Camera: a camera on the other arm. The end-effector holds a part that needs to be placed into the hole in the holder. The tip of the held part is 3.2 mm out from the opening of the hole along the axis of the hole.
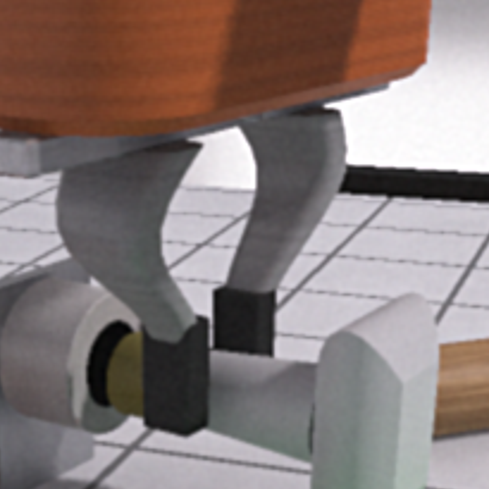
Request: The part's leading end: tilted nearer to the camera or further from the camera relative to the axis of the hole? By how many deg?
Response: 2° nearer
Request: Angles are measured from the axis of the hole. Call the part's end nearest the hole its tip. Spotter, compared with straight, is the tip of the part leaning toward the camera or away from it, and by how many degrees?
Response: Toward the camera, 2°
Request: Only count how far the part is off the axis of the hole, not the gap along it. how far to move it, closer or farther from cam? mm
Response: closer, 2.7 mm
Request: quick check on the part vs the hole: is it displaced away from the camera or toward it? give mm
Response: away from the camera, 2.7 mm
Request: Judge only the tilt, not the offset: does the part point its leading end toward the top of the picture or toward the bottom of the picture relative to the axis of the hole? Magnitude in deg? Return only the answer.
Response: 1° down
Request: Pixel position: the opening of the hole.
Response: (112, 364)
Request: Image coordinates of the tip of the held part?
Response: (130, 372)
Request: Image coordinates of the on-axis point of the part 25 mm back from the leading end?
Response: (226, 393)
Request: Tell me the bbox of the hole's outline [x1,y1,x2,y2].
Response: [85, 320, 138, 407]
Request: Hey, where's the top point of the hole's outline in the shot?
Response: (122, 320)
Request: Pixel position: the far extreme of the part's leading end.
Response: (150, 377)
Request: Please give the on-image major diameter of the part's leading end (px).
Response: 80
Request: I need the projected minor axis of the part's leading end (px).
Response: 43
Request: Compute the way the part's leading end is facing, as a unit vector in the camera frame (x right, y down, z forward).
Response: [-0.82, -0.23, 0.53]
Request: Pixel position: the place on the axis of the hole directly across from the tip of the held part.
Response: (124, 366)
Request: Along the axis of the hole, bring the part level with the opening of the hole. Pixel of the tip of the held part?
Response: (118, 370)
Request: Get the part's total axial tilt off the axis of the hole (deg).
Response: 2
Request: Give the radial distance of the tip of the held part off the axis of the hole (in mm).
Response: 2.9
